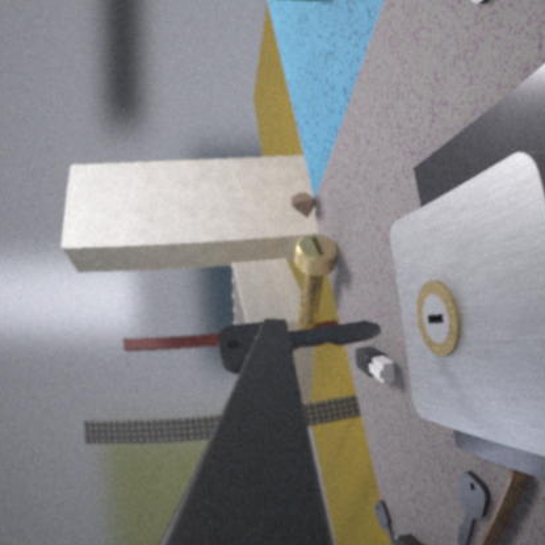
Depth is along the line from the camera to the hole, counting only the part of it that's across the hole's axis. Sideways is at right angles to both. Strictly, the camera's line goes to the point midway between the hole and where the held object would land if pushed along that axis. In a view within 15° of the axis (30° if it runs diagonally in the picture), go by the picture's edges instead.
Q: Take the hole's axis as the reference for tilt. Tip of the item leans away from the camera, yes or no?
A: No
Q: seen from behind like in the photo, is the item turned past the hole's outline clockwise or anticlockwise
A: clockwise
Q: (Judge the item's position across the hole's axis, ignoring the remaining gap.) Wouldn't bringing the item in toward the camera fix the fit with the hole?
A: Yes
